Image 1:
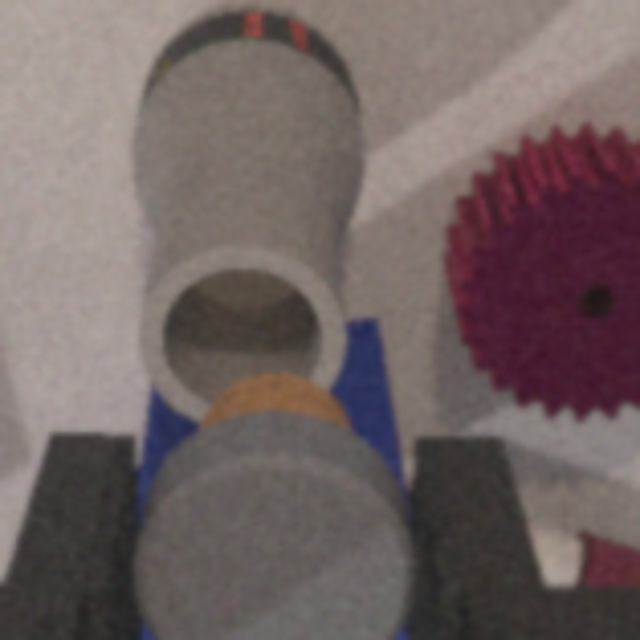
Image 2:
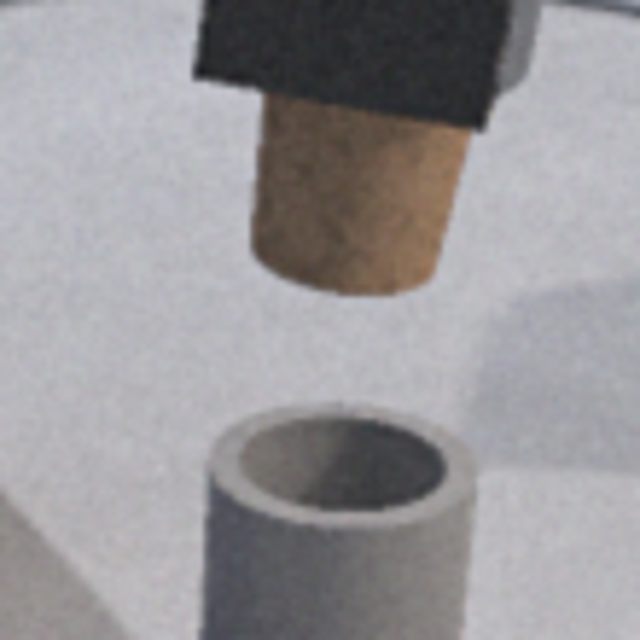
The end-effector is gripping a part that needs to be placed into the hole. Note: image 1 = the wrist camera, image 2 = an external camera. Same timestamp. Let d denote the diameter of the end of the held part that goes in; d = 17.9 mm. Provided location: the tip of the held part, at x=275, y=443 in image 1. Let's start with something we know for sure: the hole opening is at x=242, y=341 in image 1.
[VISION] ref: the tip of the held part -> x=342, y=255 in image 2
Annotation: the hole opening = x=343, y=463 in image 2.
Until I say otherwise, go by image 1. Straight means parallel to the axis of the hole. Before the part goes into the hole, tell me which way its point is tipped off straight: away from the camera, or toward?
Away
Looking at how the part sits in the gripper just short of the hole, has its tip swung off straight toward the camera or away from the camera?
Its tip has swung 5° away from the camera.
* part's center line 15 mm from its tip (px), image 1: x=275, y=511
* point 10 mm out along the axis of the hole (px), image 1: x=240, y=382
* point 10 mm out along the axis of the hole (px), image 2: x=350, y=362
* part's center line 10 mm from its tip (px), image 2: x=361, y=146
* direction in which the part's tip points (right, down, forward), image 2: [-0.08, 0.82, 0.56]
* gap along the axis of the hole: 22 mm
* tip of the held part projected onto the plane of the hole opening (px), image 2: x=326, y=481
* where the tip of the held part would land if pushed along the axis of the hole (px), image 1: x=274, y=347
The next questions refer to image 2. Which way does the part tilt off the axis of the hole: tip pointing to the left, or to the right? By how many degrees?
left, 5°
